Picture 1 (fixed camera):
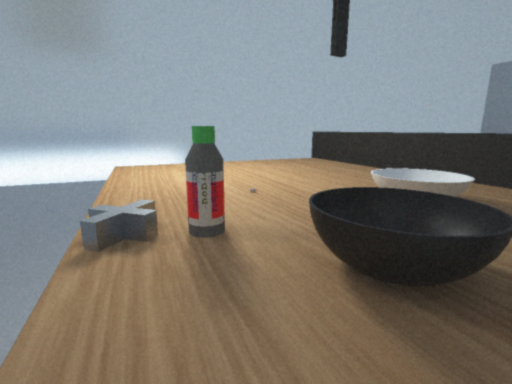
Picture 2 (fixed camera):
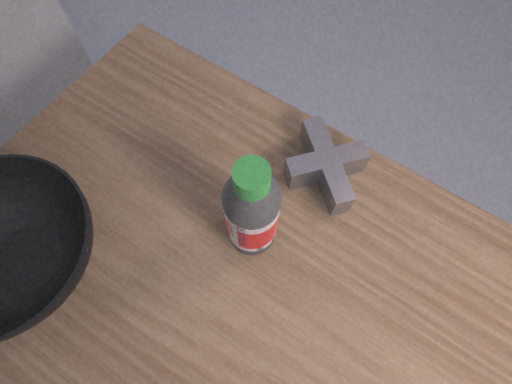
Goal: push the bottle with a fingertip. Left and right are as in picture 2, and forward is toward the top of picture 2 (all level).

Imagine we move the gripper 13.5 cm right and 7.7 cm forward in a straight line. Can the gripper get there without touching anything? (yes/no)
yes
